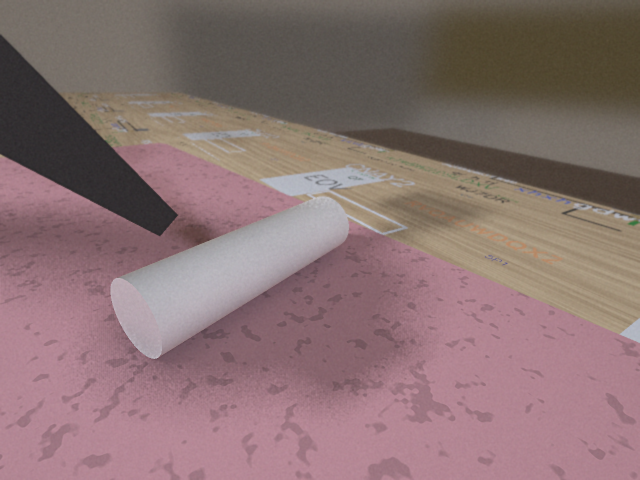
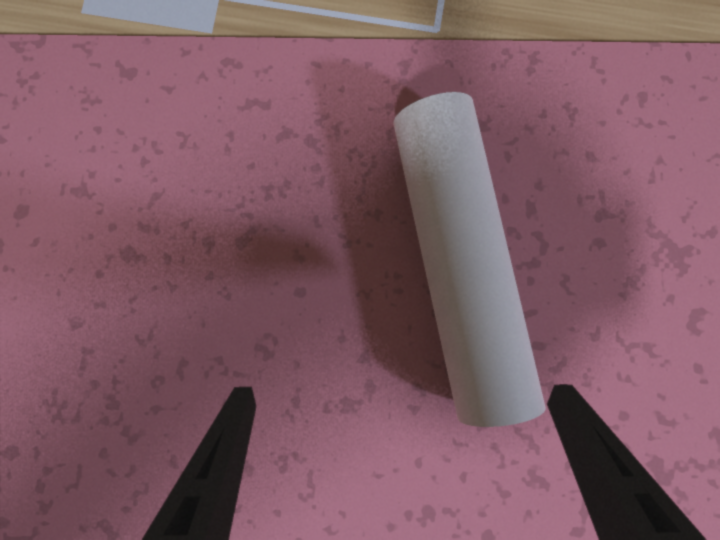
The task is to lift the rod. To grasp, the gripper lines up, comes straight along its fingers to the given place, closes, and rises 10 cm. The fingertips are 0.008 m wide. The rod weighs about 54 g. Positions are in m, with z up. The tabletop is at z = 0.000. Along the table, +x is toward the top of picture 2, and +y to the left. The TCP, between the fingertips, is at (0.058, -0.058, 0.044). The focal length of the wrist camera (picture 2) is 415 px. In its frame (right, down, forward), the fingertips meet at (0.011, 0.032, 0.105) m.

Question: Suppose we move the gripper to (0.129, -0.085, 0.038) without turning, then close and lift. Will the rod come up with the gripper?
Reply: No.

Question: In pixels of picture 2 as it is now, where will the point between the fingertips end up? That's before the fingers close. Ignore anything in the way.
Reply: (490, 132)

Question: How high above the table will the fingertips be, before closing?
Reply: 0.038 m

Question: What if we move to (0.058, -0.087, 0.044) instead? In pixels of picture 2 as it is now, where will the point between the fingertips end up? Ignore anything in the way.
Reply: (516, 395)

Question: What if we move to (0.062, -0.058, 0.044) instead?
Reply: (402, 379)

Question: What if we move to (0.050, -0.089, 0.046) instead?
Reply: (525, 427)

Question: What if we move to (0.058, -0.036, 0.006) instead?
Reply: (326, 371)

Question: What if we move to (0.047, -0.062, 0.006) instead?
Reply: (402, 403)
